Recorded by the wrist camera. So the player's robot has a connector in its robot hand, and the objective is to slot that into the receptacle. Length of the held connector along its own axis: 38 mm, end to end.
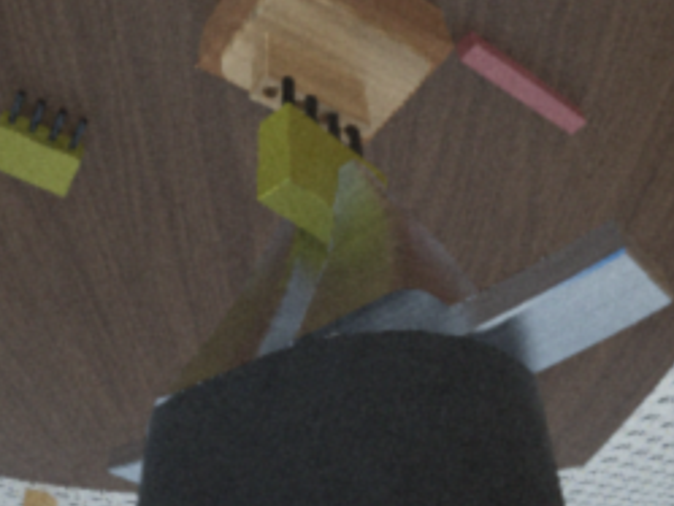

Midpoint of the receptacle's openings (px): (312, 112)
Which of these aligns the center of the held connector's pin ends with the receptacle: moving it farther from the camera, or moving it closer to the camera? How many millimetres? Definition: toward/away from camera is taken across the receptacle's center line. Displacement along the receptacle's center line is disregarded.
3.2 mm farther
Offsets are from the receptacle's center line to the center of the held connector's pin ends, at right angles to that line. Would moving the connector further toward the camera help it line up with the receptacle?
No
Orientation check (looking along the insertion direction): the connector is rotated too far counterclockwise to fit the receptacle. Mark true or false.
False
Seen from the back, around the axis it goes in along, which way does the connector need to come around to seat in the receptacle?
Counterclockwise
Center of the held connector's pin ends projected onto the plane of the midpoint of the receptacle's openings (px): (321, 102)
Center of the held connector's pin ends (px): (322, 107)
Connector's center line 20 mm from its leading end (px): (326, 165)
